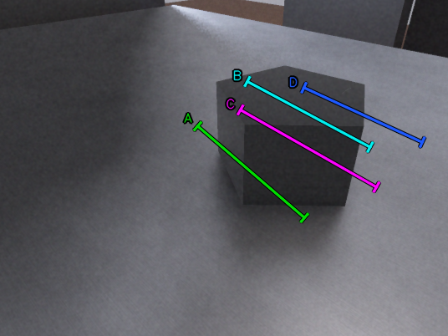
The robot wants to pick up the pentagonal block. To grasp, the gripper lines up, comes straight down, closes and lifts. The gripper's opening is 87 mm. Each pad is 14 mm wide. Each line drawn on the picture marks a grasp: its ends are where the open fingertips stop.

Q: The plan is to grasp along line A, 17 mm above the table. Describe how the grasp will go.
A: It slips out as the fingers close.
